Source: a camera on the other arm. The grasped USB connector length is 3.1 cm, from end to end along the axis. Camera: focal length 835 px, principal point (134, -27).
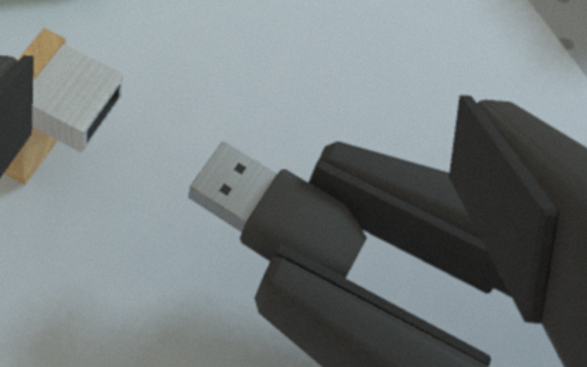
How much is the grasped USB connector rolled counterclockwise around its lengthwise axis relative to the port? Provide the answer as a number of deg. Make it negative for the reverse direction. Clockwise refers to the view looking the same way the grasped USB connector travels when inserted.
0

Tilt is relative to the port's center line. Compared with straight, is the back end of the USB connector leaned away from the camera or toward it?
Toward the camera

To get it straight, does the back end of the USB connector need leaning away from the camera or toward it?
Away from the camera

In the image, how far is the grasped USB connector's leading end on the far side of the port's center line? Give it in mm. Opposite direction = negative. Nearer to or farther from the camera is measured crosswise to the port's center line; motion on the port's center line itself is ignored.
0.8

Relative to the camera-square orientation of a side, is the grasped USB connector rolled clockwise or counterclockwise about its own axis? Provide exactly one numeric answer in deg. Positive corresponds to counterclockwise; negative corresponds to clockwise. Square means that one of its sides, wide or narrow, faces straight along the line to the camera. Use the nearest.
-28

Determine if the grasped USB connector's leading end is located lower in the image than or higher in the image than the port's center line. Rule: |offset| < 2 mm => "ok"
ok

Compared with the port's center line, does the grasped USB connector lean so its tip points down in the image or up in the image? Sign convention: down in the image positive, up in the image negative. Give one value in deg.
-5

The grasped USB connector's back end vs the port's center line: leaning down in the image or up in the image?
Down
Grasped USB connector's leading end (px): (205, 168)
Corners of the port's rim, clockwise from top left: (120, 83), (119, 97), (86, 144), (86, 130)
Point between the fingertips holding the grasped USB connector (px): (290, 219)
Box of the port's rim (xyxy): [86, 83, 120, 144]
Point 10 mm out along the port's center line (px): (148, 136)
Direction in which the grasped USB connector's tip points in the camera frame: [-0.82, -0.45, 0.35]
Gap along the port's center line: 22.2 mm
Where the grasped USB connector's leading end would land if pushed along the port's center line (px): (103, 115)
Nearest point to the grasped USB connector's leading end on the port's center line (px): (205, 166)
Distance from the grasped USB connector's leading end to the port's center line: 0.9 mm
